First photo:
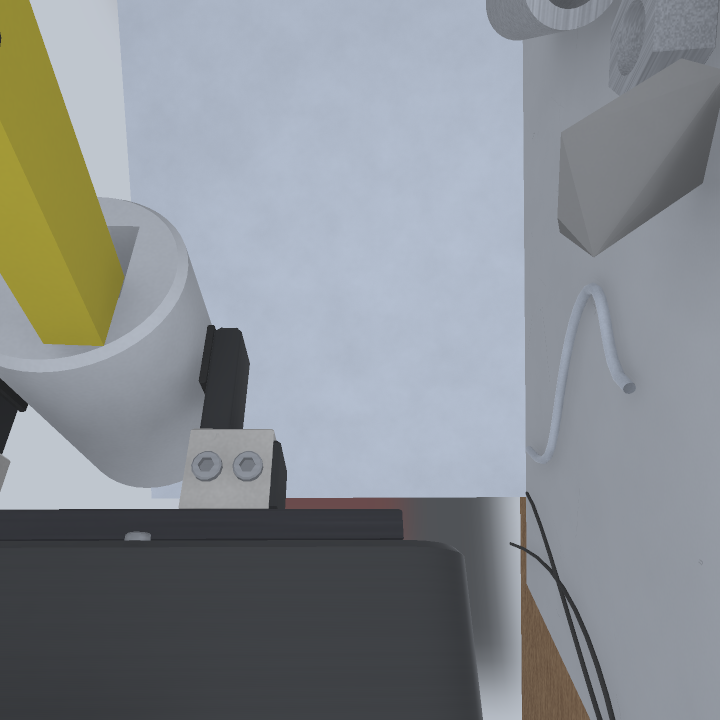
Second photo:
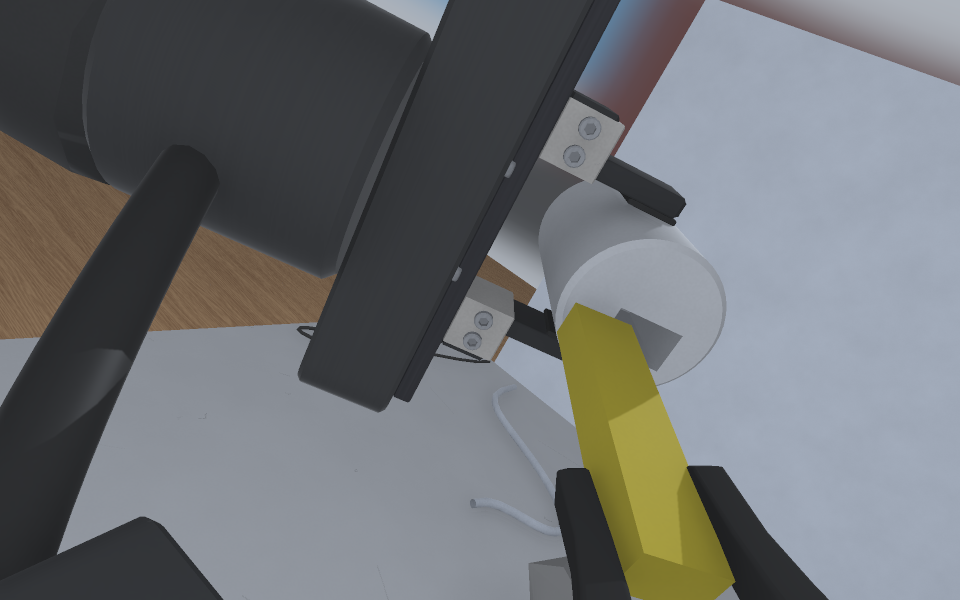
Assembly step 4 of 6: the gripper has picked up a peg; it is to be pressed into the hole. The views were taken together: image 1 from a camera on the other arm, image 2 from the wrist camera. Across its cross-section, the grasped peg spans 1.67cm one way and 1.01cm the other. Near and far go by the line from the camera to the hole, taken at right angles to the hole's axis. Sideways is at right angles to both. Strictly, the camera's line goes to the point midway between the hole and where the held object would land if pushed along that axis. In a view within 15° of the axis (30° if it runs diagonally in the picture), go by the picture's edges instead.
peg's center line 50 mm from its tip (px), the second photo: (638, 477)
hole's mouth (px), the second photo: (639, 340)
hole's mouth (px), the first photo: (98, 260)
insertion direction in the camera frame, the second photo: [0.02, -0.43, 0.90]

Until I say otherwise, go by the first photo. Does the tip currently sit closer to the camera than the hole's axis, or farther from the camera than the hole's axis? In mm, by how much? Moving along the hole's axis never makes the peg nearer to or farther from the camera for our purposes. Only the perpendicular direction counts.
closer, 11.9 mm

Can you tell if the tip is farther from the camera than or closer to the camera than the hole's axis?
closer
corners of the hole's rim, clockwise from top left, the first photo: (79, 225), (139, 226), (119, 298), (53, 297)
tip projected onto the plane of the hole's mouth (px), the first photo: (89, 314)
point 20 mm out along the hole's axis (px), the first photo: (54, 178)
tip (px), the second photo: (594, 328)
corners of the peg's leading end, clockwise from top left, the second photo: (575, 302), (631, 325), (611, 353), (556, 331)

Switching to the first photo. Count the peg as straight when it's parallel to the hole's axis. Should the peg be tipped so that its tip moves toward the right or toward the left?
Its tip should move toward the right.
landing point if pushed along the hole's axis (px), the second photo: (593, 325)

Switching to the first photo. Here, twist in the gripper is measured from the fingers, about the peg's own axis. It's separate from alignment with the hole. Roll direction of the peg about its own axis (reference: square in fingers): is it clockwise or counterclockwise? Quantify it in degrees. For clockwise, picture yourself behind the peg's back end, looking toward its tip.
clockwise, 24 deg
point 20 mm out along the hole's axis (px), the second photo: (658, 382)

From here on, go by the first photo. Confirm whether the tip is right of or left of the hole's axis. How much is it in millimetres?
left, 6.4 mm

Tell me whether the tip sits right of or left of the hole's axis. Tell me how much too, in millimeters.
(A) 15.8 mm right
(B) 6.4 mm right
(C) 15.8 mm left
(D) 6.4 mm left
D
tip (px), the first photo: (86, 308)
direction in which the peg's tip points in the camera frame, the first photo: [-0.11, 0.58, 0.81]
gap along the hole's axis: 1.7 mm
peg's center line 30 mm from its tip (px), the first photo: (21, 166)

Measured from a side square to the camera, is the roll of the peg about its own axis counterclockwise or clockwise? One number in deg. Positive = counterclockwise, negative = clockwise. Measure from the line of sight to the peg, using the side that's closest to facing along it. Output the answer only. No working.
-31

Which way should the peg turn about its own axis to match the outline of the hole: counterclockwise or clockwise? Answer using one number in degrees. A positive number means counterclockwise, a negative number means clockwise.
-1

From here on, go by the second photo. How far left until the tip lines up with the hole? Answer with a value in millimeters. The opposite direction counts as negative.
-9.9

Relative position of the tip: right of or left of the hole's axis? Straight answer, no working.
left

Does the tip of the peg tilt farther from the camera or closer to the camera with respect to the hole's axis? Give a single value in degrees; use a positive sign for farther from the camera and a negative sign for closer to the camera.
-5
